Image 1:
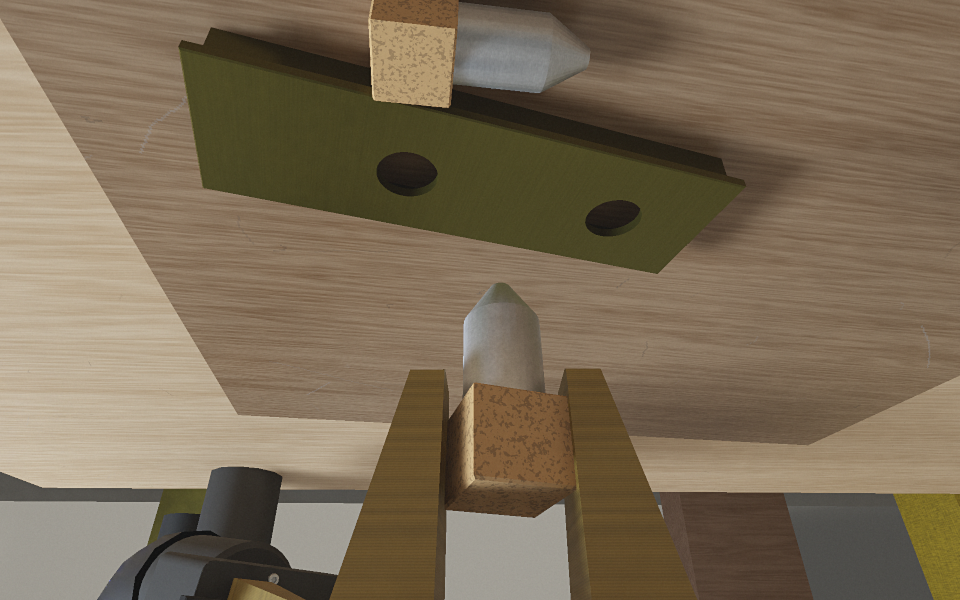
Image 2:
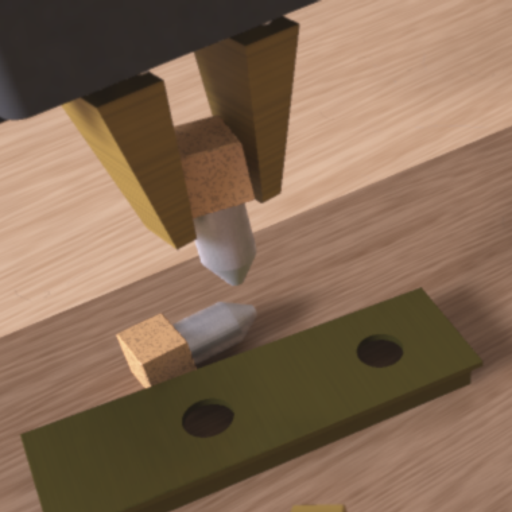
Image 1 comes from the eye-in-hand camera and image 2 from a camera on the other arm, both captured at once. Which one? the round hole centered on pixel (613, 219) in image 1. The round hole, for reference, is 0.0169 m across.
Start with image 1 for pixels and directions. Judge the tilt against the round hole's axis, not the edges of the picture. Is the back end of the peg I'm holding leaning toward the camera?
Yes.
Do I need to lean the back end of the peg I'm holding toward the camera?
No.
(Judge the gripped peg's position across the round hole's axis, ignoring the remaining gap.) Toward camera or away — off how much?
29 mm toward the camera.
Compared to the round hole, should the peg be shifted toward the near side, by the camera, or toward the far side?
Toward the far side, 29 mm.
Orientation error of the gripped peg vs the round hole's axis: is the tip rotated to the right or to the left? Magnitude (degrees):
left, 1 degree
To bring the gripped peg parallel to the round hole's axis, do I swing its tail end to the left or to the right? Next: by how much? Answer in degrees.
left, 1 degree
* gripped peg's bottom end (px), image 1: x=500, y=288
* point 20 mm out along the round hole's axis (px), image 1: x=622, y=273
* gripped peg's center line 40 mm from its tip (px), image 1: x=506, y=459
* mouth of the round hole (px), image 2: x=380, y=350
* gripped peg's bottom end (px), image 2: x=236, y=281
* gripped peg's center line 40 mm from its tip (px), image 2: x=202, y=162
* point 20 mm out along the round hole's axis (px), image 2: x=377, y=308
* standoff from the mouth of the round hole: 40 mm
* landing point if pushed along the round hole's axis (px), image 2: x=258, y=370
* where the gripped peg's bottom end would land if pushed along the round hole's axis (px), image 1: x=497, y=162
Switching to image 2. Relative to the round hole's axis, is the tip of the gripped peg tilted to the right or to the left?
right
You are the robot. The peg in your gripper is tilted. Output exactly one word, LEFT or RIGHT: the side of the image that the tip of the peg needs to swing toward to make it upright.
LEFT
